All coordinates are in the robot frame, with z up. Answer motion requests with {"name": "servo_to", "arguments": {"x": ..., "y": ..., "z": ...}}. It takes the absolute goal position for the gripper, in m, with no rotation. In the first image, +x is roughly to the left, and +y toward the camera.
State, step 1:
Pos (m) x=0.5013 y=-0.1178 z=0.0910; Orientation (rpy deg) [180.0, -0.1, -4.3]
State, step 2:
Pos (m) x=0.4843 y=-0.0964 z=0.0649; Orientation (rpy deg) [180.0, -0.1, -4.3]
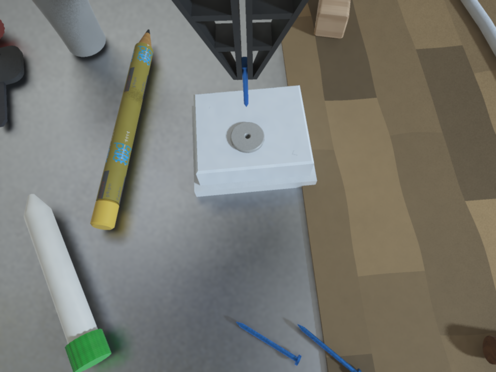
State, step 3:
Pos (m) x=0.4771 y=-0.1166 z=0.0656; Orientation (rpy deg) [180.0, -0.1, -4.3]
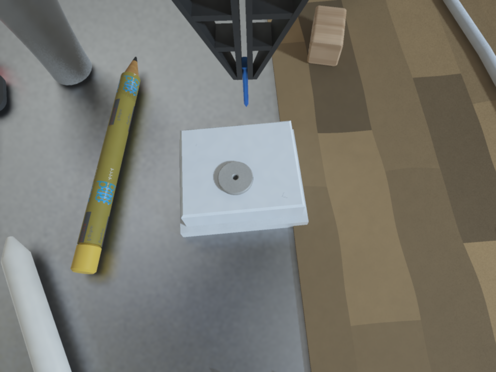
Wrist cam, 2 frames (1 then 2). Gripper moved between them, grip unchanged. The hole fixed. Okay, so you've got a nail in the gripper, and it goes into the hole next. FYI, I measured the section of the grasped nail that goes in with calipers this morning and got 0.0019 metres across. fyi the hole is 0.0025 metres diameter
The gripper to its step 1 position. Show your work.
Now at x=0.4771 y=-0.1166 z=0.0656
Move by x=0.0242 y=-0.0012 z=0.0254
x: 0.4771 + 0.0242 = 0.5013
y: -0.1166 - 0.0012 = -0.1178
z: 0.0656 + 0.0254 = 0.0910
Answer: {"name": "servo_to", "arguments": {"x": 0.5013, "y": -0.1178, "z": 0.0910}}
